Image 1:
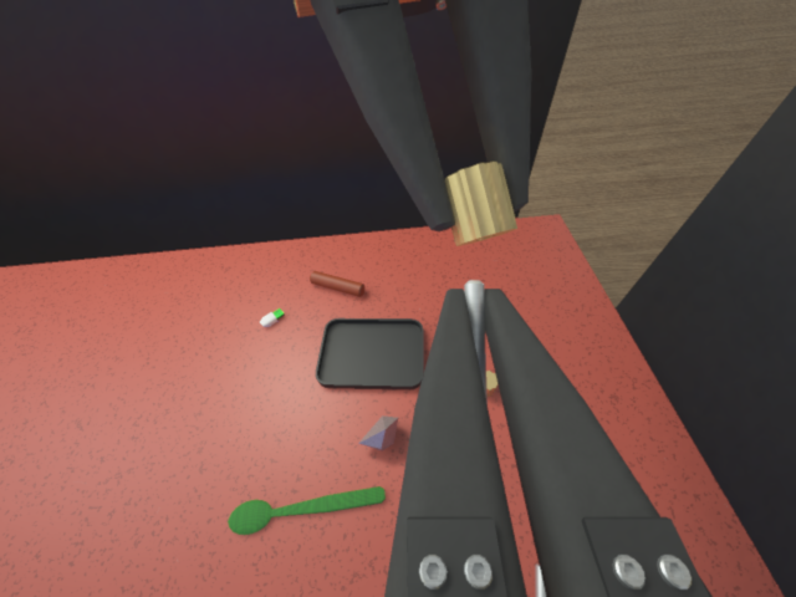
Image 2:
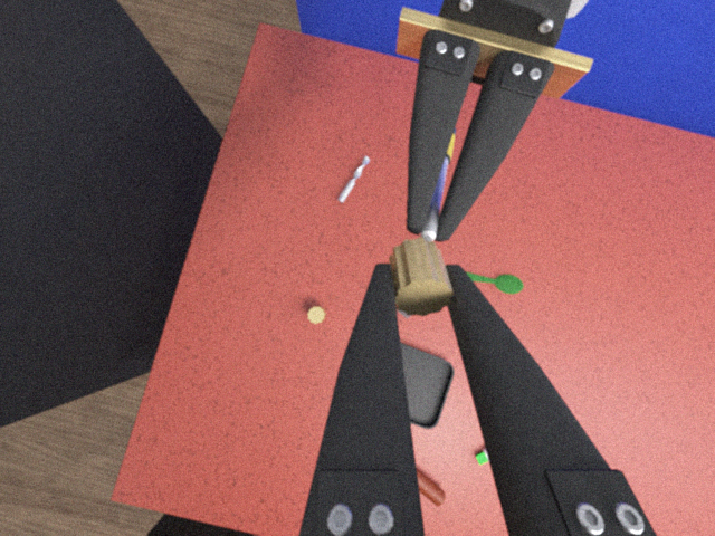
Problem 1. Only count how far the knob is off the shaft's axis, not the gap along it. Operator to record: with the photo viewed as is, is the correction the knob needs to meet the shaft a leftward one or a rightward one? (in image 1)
Leftward
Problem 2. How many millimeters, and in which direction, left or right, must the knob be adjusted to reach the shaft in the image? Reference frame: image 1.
4.6 mm, left
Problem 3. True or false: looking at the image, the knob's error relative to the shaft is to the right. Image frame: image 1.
True
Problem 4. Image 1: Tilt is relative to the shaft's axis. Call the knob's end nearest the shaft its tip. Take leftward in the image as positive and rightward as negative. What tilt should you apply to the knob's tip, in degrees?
12.6°
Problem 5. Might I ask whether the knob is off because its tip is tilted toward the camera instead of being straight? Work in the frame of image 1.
No
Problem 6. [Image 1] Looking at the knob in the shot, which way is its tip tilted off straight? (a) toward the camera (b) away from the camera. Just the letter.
b
